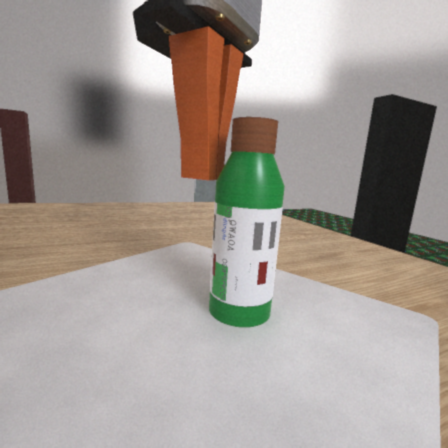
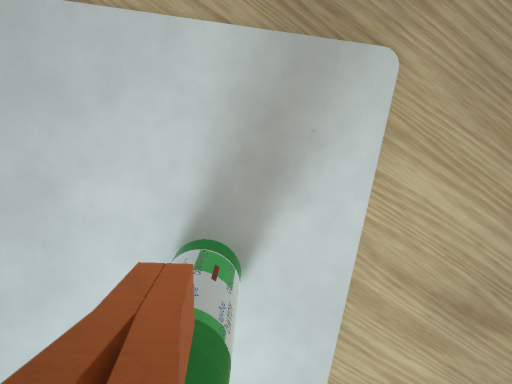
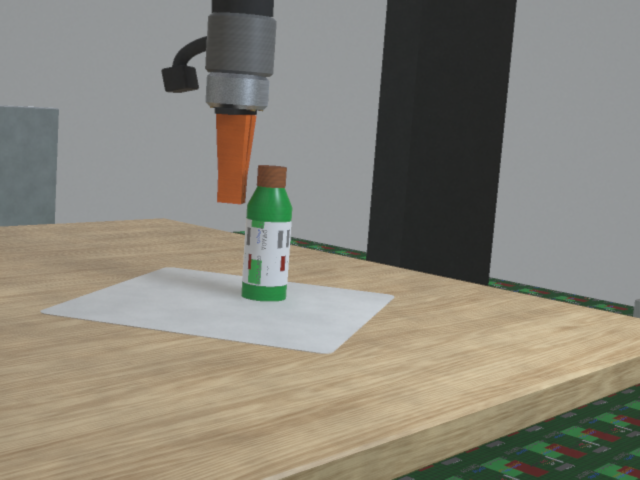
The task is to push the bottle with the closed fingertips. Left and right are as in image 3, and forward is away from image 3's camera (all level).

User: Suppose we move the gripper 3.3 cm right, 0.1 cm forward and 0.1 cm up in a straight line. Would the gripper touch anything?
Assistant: Yes.
